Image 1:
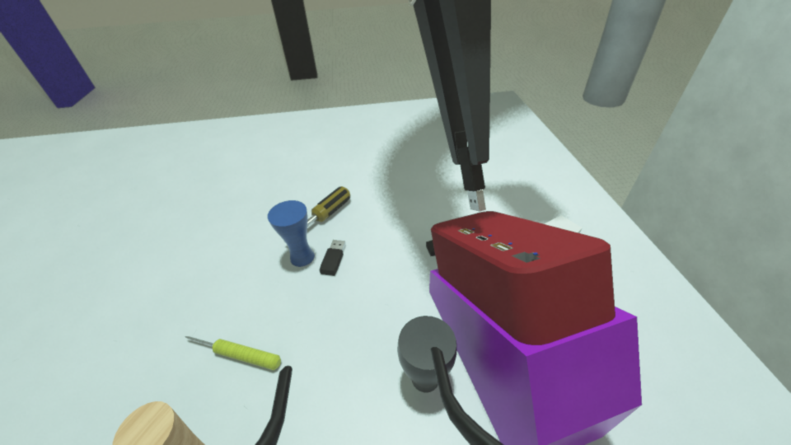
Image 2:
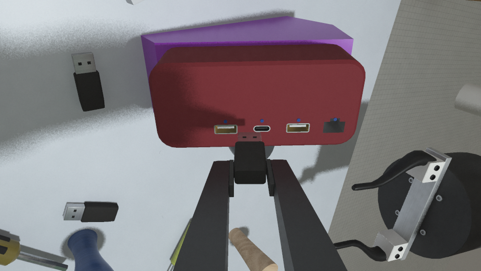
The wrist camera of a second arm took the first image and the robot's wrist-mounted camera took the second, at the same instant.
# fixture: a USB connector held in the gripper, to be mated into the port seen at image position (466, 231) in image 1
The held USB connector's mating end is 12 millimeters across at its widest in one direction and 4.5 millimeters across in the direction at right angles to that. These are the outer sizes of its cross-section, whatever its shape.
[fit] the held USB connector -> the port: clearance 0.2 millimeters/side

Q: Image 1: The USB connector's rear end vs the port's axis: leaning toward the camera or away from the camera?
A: away

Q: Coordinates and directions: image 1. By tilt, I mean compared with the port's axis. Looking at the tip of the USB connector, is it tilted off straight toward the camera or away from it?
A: Toward

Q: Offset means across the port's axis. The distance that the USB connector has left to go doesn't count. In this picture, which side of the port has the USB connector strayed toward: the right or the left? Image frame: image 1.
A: It has strayed toward the right.

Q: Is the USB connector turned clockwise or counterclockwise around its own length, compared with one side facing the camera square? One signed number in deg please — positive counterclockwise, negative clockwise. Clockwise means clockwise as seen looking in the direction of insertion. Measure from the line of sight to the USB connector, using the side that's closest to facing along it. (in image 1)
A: 25

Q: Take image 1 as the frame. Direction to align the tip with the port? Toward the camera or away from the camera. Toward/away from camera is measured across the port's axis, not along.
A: away

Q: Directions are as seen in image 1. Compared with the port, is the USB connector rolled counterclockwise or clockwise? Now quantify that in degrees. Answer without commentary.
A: 0°

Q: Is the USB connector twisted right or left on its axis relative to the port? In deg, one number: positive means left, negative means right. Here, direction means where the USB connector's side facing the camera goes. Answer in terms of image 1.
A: 0
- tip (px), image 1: (478, 209)
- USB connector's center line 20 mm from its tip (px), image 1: (472, 176)
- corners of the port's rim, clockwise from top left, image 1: (458, 230), (465, 228), (474, 232), (466, 234)
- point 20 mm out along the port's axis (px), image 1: (461, 200)
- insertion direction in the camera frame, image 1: [0.20, 0.96, 0.21]
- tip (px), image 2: (249, 135)
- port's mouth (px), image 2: (225, 129)
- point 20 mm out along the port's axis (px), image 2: (224, 147)
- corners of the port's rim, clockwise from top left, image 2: (214, 125), (236, 125), (236, 132), (215, 133)
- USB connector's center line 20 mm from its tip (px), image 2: (249, 156)
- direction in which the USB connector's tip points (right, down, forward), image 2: [0.02, -0.49, 0.87]
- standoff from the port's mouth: 14.9 mm
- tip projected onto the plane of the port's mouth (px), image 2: (248, 122)
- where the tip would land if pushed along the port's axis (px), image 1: (481, 233)
